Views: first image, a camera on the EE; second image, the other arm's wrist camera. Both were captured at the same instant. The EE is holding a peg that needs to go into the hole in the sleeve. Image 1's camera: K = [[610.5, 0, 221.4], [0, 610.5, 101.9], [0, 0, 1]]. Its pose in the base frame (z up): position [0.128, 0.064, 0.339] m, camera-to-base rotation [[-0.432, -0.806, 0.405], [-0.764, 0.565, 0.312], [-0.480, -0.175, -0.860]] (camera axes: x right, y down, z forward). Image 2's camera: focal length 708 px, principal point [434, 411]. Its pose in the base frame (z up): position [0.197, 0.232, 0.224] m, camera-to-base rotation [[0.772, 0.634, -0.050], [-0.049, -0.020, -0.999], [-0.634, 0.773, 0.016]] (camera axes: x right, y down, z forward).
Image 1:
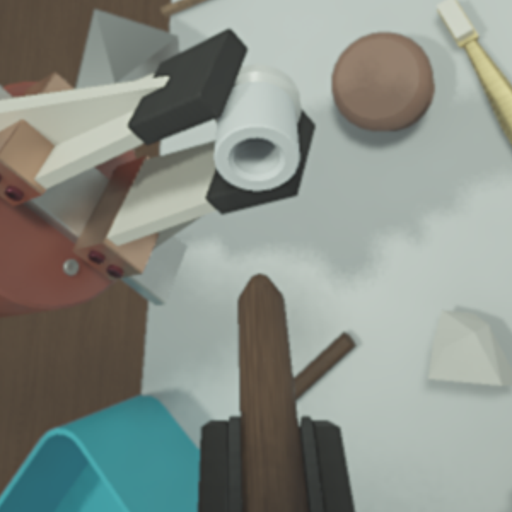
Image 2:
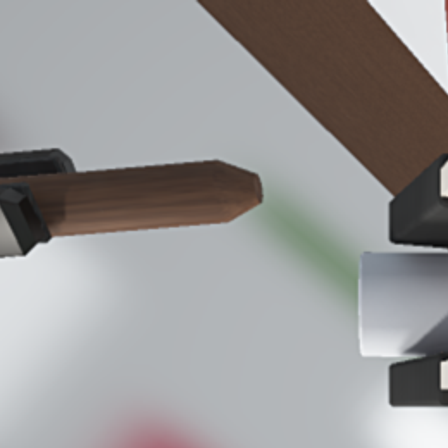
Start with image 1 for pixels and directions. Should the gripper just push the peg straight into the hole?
Not yet. Swing the peg's rear end 2 deg to the left and 7 deg away from the viewer, pivoting on its tip. Move the peg 0.5 mm to the left and 20.6 mm toward the viewer. Then guide it straight in.
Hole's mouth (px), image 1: [256, 159]
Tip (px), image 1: [259, 281]
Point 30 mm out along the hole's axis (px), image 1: [257, 268]
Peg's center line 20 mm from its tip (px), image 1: [264, 359]
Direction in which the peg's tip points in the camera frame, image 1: [0.01, -0.46, 0.89]
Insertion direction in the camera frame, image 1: [0.04, -0.56, 0.83]
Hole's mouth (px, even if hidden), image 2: [361, 304]
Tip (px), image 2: [258, 188]
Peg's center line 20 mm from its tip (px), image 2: [138, 198]
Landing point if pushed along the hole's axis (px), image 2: [357, 189]
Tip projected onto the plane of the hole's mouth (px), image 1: [259, 227]
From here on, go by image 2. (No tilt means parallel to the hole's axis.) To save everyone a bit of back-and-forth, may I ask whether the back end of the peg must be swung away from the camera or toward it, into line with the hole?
Toward
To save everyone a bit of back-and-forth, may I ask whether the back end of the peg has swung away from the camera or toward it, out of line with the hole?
Away
